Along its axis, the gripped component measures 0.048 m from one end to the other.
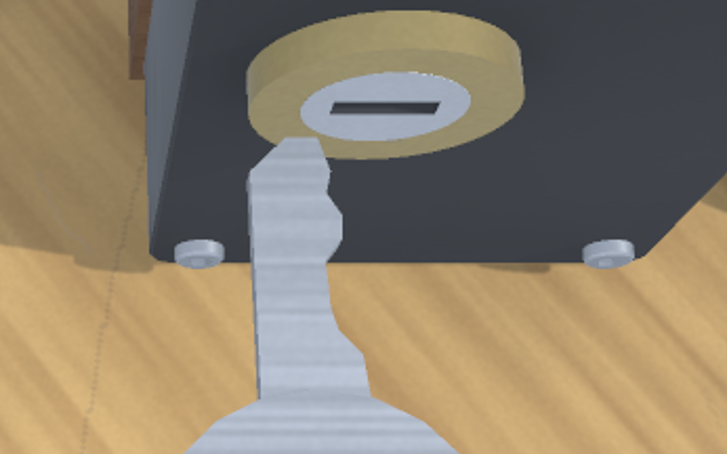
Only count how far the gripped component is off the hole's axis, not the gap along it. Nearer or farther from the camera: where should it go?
farther
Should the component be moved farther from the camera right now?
Yes
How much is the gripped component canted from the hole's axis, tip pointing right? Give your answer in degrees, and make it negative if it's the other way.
0
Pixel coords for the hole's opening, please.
(384, 107)
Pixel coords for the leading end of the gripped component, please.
(299, 142)
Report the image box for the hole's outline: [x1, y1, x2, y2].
[329, 101, 441, 114]
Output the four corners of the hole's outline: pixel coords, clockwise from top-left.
(334, 101), (441, 101), (434, 114), (329, 114)
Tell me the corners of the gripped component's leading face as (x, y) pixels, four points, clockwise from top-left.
(285, 137), (317, 137), (313, 147), (281, 147)
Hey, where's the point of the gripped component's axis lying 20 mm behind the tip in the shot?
(313, 376)
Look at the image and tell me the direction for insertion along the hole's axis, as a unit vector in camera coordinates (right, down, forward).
[0.00, -0.93, 0.37]
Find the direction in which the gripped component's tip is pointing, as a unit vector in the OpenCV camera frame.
[0.00, -0.93, 0.37]
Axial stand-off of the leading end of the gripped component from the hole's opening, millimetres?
6 mm
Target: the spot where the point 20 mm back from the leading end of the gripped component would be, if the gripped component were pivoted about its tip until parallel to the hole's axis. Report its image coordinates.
(313, 376)
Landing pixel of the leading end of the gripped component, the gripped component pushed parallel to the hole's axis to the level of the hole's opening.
(295, 73)
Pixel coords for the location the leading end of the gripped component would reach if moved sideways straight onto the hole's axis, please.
(390, 174)
